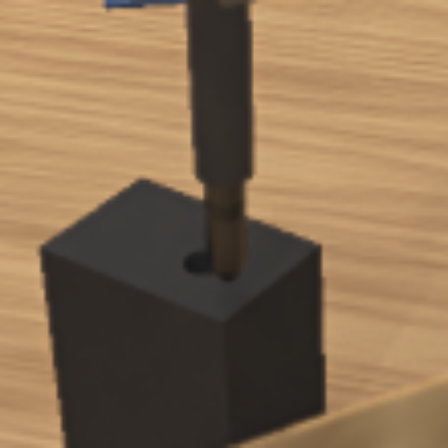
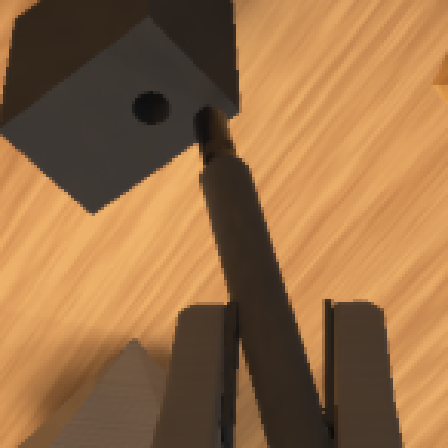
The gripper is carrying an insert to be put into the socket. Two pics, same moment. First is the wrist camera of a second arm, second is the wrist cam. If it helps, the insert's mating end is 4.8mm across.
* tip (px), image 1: [228, 276]
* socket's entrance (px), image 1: [205, 262]
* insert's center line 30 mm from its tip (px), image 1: [220, 65]
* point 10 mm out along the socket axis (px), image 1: [200, 192]
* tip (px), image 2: [206, 111]
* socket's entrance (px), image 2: [151, 108]
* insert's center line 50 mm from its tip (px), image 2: [273, 349]
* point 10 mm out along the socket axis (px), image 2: [150, 148]
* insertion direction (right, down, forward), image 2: [-0.07, -0.66, 0.75]
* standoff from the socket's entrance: 3 mm
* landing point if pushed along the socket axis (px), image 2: [206, 100]
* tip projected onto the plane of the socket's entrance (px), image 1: [229, 295]
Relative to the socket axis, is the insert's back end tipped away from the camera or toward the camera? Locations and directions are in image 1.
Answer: toward
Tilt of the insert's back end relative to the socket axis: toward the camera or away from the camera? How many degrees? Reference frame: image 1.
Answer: toward, 8 degrees
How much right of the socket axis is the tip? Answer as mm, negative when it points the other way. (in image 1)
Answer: +3
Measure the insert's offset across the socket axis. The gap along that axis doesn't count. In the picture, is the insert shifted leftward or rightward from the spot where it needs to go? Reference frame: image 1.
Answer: It's shifted rightward.
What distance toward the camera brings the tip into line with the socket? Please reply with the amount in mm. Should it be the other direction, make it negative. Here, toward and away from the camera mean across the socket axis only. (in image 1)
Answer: -7
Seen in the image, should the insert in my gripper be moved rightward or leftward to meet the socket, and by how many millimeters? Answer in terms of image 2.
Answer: Leftward, 8 mm
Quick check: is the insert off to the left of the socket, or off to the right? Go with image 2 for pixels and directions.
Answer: It's off to the right.
